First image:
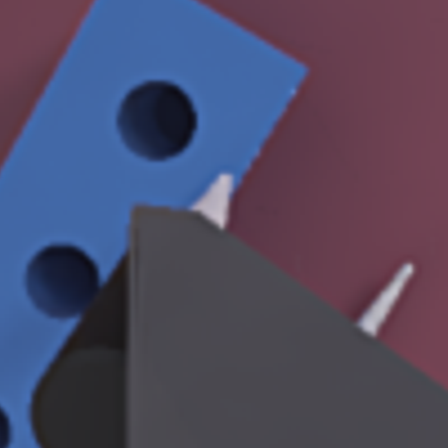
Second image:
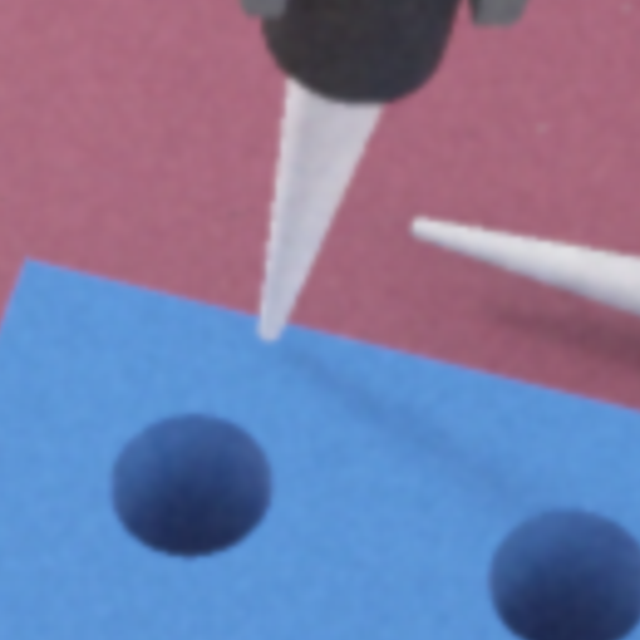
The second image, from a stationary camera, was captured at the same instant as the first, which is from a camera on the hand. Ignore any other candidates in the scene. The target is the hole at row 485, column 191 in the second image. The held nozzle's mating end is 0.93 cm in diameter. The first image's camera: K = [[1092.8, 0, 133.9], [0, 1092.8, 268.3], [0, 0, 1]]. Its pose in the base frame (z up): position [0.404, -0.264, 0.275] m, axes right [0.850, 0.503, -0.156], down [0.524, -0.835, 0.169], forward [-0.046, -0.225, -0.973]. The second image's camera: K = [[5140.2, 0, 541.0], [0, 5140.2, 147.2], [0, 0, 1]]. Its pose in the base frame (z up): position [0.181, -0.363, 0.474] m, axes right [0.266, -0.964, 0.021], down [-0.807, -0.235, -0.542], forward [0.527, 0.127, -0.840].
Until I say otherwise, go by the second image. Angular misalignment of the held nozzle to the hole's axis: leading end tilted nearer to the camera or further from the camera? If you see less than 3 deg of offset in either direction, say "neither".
neither
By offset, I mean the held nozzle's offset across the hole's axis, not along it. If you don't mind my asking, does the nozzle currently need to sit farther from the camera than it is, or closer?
closer
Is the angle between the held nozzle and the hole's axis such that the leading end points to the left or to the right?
left
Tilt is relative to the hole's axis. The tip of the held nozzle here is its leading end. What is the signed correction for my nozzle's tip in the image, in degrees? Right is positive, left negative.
9°
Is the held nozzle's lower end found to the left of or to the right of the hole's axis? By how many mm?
right, 8 mm
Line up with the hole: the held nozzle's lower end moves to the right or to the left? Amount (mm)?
left, 8 mm
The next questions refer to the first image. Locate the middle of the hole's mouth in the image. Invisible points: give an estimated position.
(156,121)
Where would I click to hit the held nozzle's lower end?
(226,179)
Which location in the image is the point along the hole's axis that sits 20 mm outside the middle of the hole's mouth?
(139,125)
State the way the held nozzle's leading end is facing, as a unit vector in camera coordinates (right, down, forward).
[0.20, -0.32, 0.93]
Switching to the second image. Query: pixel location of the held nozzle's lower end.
(269,331)
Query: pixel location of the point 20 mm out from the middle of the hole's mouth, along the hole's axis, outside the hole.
(183,368)
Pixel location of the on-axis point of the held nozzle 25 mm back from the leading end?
(310,182)
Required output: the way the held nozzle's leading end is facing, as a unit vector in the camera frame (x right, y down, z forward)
[-0.18, 0.53, 0.83]
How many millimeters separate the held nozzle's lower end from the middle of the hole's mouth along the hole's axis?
2 mm
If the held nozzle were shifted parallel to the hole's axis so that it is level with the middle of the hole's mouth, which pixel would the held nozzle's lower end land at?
(269,340)
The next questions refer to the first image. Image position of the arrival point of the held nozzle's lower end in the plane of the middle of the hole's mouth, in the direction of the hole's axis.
(226,178)
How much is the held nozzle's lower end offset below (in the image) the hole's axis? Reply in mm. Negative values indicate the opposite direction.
+10
